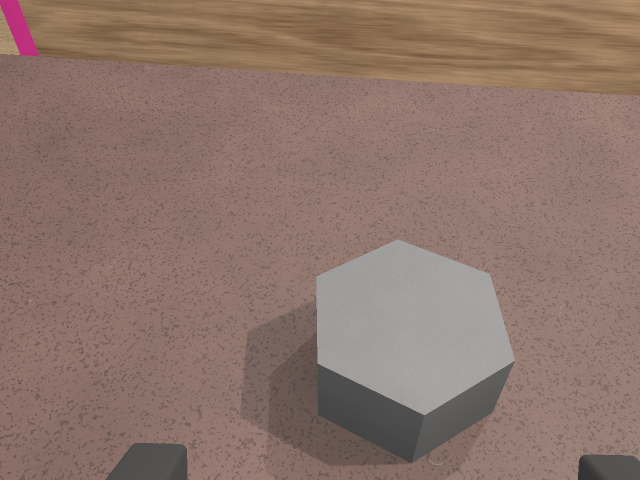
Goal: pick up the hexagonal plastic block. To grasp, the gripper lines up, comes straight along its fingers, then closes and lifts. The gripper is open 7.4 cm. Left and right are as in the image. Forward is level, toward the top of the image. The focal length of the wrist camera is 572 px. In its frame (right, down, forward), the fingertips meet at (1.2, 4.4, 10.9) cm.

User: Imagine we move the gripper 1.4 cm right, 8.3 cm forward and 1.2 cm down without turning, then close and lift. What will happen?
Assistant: The fingers miss it, and close on air.

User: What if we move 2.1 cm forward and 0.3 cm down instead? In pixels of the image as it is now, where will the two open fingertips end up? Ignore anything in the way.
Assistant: (205, 378) and (543, 386)
